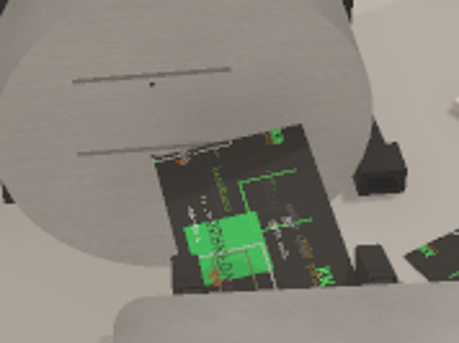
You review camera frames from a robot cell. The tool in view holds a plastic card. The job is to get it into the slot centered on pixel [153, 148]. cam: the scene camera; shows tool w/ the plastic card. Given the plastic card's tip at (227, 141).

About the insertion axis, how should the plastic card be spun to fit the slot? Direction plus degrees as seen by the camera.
CW 7°
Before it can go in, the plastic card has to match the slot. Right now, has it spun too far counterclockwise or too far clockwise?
counterclockwise
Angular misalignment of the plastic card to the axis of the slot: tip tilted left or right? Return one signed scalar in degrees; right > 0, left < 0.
-4
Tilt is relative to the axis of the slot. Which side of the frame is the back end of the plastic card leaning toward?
Right
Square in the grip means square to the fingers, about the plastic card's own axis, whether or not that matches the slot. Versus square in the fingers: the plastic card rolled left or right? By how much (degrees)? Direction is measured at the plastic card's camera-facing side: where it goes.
left, 7°
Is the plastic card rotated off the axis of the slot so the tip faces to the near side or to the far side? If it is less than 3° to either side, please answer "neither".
near side
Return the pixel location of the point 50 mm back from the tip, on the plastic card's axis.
(262, 253)
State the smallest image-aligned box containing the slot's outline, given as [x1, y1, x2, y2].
[77, 140, 229, 156]
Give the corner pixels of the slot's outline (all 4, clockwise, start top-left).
(77, 152), (229, 140), (229, 144), (77, 156)
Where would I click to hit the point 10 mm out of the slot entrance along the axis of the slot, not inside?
(156, 167)
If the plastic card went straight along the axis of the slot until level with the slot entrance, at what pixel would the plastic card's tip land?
(226, 136)
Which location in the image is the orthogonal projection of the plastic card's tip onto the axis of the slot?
(154, 153)
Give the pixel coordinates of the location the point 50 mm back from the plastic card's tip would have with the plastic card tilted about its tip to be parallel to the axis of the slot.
(248, 241)
